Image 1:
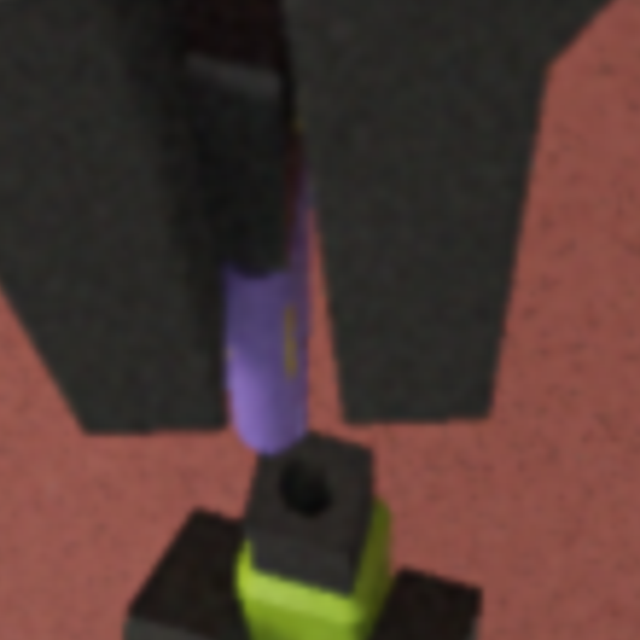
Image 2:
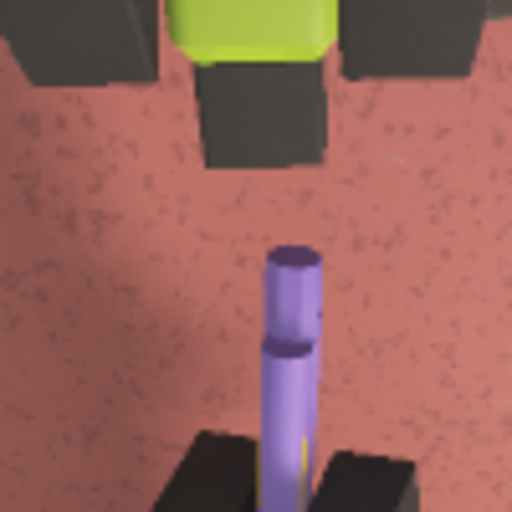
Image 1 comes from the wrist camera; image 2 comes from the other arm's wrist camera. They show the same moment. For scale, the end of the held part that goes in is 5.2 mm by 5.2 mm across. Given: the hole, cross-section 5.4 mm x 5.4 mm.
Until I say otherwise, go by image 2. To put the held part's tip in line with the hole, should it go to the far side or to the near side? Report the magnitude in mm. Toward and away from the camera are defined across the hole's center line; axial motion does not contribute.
Far side, 0.8 mm
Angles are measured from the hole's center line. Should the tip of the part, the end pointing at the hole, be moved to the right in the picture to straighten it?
No
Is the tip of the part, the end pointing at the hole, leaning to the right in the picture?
Yes
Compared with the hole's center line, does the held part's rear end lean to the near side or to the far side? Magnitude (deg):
Near side, 7°
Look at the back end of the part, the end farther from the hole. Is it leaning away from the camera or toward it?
Toward it
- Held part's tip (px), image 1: (276, 412)
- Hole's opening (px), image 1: (307, 486)
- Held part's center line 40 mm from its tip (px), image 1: (250, 20)
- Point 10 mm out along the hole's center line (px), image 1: (299, 412)
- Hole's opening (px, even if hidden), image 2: (267, 137)
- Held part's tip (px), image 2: (294, 256)
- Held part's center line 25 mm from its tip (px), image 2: (286, 491)
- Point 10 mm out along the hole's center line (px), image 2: (276, 251)
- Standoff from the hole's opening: 10.2 mm
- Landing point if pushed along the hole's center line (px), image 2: (287, 141)
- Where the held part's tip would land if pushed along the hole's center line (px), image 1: (287, 487)
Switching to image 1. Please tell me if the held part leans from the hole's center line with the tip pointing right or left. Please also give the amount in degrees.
Left, 2°
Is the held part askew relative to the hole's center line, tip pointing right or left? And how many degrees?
Left, 2°
